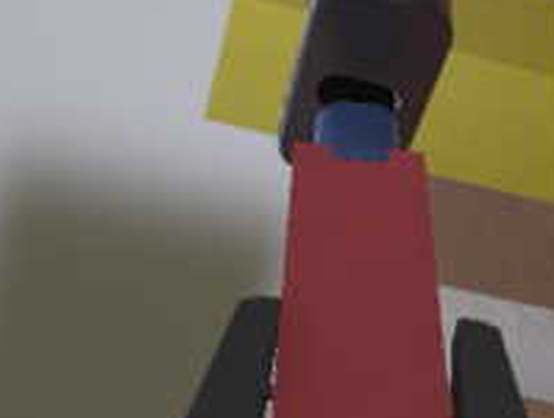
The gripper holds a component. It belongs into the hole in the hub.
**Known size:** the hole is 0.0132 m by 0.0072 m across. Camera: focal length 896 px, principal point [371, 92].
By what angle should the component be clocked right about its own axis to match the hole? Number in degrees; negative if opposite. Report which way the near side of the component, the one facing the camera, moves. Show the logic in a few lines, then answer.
Across its tip, its midline runs from [322, 114] to [390, 120]
Matched to the hole, that would run from [323, 110] to [389, 124]
So it's rolled about 9° left
Final answer: +9
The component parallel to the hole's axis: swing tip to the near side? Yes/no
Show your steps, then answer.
If it were straight, the component would be seen about 40° from end-on
It's seen about 37° from end-on
Its rear end leans 40 - 37 = 3° to the near side, so its tip points to the far side
Final answer: Yes
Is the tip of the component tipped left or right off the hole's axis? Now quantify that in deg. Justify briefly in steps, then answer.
Tip at [356, 117]
50 mm back along its center line: [359, 397]
If it were straight, that would be at [328, 409]
The difference has a component of 29.4 px right
At about 9.21 px/mm, that's 29.4 / 9.21 = 3.2 mm
Its rear end leans asin(3.2 / 50) = 4° that way, so its tip points left
Final answer: Left, 4°
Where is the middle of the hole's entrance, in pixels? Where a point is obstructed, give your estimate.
[357, 97]
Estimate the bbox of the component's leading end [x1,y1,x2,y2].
[322, 101, 391, 132]
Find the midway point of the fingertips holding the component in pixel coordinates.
[367, 320]
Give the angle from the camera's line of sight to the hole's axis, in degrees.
39°
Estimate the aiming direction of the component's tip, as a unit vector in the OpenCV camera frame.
[-0.02, -0.58, 0.81]
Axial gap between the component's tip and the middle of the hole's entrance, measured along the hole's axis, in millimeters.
7.3 mm
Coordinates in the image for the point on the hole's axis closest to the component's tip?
[354, 127]
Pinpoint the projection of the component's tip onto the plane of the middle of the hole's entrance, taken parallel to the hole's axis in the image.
[359, 88]
